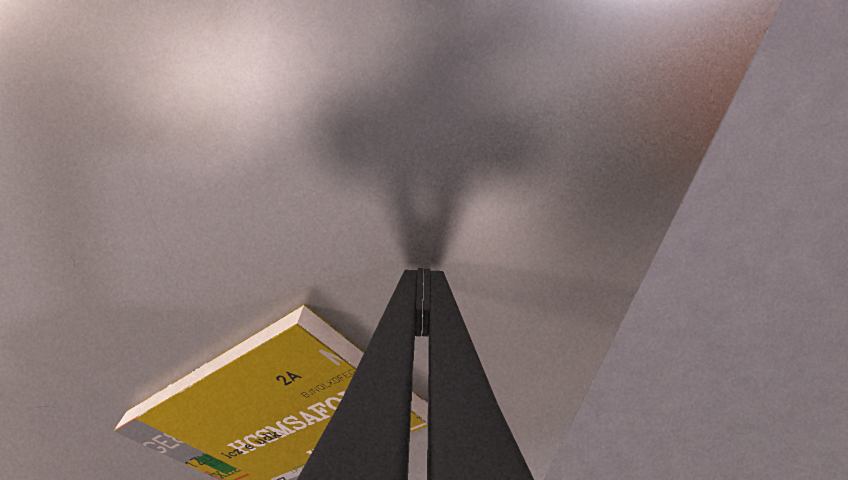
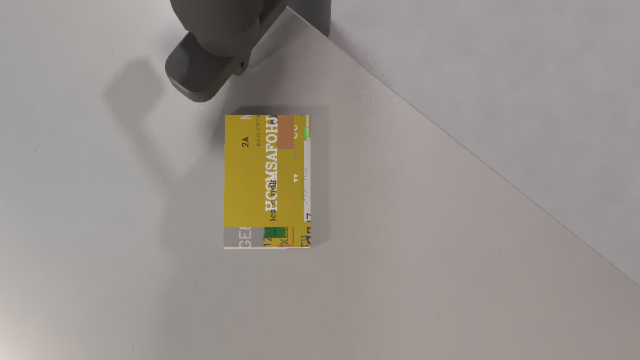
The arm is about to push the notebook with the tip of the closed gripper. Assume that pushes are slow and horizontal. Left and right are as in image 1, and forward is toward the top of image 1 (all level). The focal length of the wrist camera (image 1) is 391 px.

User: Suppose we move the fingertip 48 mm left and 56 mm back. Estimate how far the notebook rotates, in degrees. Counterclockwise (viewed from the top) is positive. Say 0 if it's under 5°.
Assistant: 0

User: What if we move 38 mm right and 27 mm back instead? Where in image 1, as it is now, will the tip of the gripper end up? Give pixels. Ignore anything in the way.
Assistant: (517, 333)

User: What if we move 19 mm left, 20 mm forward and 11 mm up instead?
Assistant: (362, 255)
